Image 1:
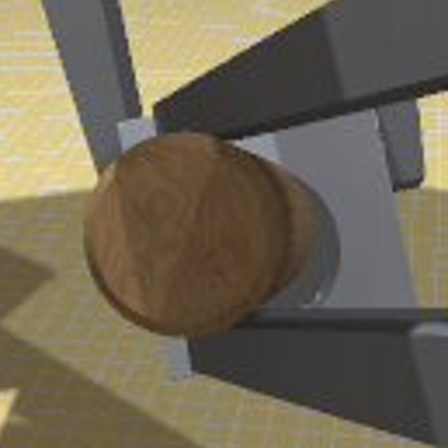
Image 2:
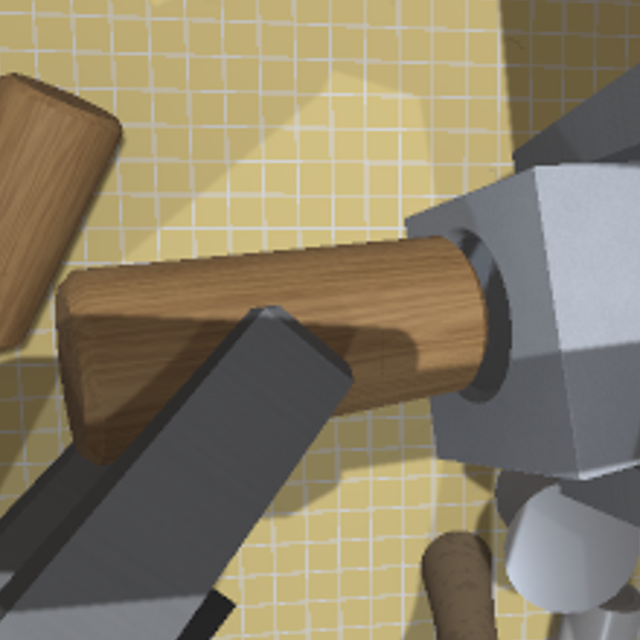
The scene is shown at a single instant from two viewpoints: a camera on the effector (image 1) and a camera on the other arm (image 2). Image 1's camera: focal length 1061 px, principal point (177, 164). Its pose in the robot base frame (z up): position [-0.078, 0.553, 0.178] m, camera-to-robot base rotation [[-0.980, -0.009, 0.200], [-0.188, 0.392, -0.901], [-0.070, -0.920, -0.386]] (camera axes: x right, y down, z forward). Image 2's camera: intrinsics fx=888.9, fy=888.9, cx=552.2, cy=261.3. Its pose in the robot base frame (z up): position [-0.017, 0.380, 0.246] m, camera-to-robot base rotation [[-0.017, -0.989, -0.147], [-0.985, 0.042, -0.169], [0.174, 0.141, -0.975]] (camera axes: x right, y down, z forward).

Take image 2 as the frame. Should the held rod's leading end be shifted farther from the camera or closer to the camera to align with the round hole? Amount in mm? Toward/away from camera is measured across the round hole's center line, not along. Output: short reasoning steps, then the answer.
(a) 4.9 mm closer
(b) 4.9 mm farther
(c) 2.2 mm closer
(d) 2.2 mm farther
Tip at (453, 312), round hole at (465, 315)
Gap along the axis ≈ 5.0 mm
Pushed straight in, it lands at (477, 308)
Its miss has a component of 12.5 px closer to the camera
Scale that way ≈ 2.53 px/mm
Offset = 12.5 / 2.53 = 4.9 mm
Answer: b
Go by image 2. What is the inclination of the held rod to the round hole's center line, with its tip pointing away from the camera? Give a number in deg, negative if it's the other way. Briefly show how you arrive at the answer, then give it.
If it were straight, the held rod would be seen about 63° from end-on
It's seen about 62° from end-on
Its tail end leans 63 - 62 = 1° closer to the camera, so its tip points farther from the camera
Answer: +1
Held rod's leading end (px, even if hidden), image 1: (241, 228)
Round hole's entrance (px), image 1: (255, 250)
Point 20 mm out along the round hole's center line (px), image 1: (241, 257)
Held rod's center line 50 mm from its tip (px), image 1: (194, 233)
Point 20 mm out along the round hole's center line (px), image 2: (365, 330)
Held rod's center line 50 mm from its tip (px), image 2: (158, 356)
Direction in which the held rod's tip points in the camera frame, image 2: [0.81, -0.10, 0.57]
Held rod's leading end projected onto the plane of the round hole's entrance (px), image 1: (245, 227)
